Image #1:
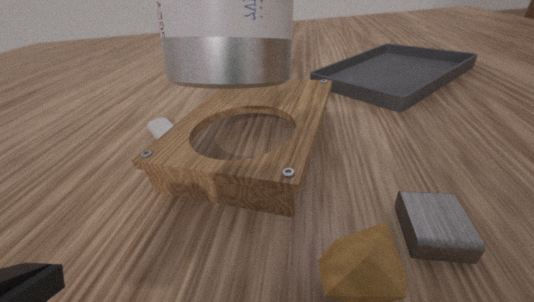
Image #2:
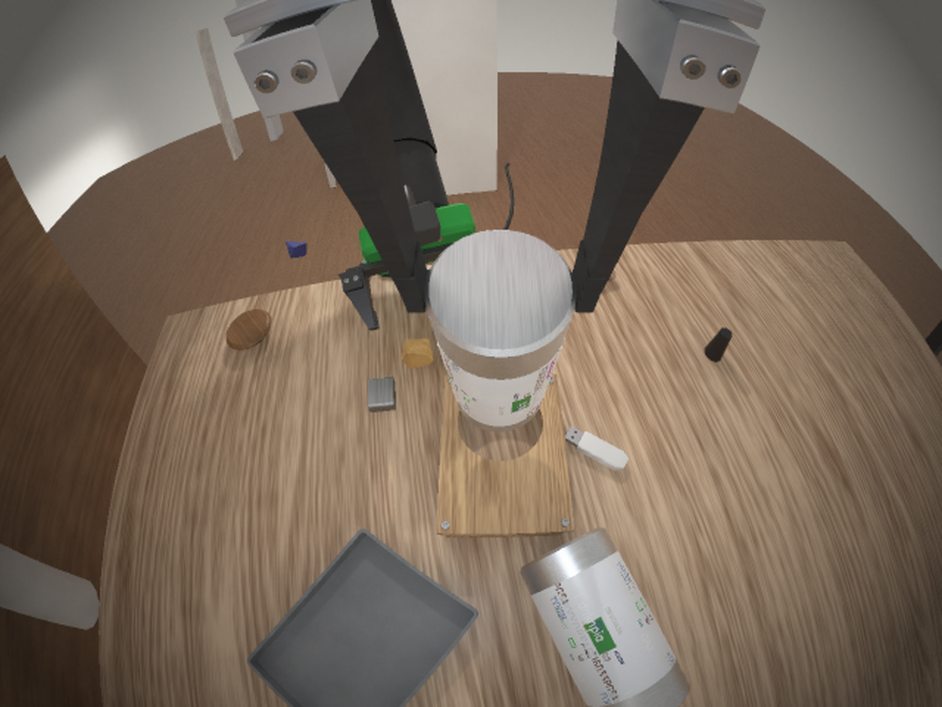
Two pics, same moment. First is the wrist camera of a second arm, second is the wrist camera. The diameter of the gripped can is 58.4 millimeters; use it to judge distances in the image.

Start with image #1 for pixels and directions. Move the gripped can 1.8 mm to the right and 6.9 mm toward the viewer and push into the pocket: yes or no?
No. That move goes the wrong way. Tilt the gripped can's top 8° to the left and 11° toward the viewer, pivoting on its leading end. Move the gripped can 1.8 mm to the right and 6.9 mm away from the viewer. Then slide it straight in.
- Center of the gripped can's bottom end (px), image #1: (230, 80)
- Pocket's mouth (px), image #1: (242, 128)
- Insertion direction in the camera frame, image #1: [0.10, 0.82, 0.56]
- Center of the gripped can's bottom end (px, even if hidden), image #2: (499, 389)
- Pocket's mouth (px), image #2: (500, 421)
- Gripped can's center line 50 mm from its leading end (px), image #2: (499, 360)
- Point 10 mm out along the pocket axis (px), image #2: (500, 414)
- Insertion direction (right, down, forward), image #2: [0.03, 0.63, 0.78]
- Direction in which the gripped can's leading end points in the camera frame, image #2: [0.07, 0.42, 0.90]
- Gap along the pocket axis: 31.0 mm
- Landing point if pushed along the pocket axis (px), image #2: (497, 412)
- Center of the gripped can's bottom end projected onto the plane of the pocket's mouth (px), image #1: (240, 134)
